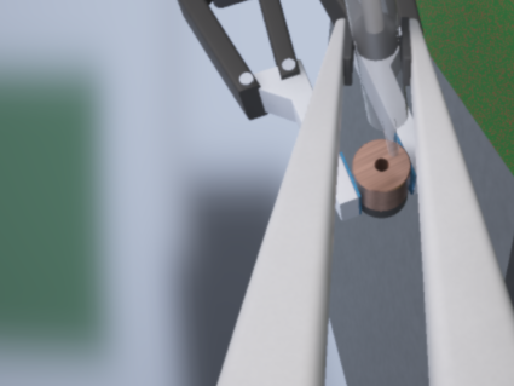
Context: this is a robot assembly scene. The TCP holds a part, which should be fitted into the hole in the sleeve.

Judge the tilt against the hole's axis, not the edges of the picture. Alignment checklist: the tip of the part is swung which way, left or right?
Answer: right
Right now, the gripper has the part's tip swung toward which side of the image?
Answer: Right
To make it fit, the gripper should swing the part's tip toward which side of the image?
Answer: Left
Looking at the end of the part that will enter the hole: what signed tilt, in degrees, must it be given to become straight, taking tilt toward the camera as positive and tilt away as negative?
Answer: -7°
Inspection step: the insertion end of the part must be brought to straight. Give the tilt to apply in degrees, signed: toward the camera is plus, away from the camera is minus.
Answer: -7°
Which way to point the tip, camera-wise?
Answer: Away from the camera.
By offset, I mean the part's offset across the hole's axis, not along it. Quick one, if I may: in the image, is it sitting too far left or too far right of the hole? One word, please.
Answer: right
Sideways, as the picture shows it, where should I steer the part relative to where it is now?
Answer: Further left
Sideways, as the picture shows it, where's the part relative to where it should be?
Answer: Too far right
